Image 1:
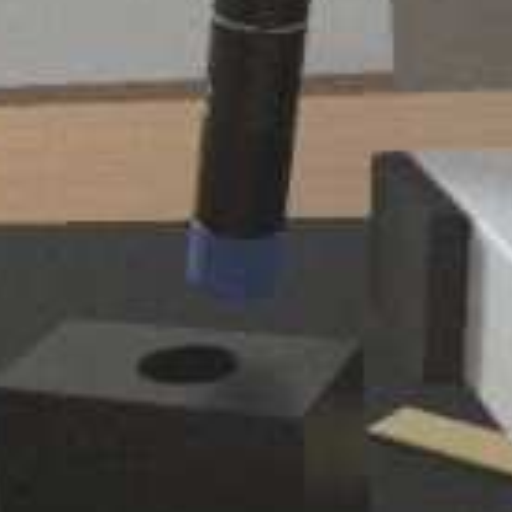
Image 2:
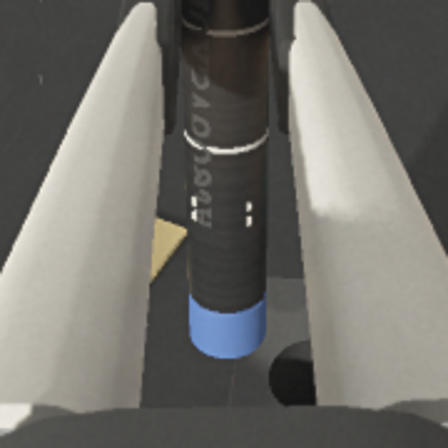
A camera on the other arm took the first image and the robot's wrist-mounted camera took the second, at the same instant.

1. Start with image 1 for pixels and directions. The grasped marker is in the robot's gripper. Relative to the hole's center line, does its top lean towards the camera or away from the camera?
Towards
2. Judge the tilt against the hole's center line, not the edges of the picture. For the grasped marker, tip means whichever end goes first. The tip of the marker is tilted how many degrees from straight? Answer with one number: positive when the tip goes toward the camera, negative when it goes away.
-8°
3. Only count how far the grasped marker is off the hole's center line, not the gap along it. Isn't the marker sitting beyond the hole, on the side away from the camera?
Yes
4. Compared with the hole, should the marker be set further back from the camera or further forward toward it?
Further forward
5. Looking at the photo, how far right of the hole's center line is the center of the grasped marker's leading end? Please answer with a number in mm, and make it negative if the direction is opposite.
9.6
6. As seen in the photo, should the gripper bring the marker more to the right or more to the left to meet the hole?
It should bring it more to the left.
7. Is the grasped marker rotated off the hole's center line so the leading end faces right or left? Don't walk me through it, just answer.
Left
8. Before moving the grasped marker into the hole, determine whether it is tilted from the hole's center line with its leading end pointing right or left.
Left
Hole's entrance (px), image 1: (188, 364)
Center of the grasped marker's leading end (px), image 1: (232, 282)
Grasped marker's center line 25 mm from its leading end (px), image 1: (244, 163)
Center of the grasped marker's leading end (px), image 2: (228, 333)
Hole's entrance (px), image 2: (310, 376)
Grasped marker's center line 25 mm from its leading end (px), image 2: (227, 244)
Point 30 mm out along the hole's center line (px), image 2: (301, 290)
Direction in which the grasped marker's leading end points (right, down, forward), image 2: [0.00, 0.91, 0.41]
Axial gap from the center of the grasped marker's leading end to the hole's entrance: 9.9 mm
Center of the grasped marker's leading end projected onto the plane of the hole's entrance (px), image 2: (232, 360)
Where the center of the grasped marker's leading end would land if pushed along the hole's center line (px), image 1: (236, 329)
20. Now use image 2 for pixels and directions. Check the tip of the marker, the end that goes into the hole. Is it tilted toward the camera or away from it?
Toward the camera
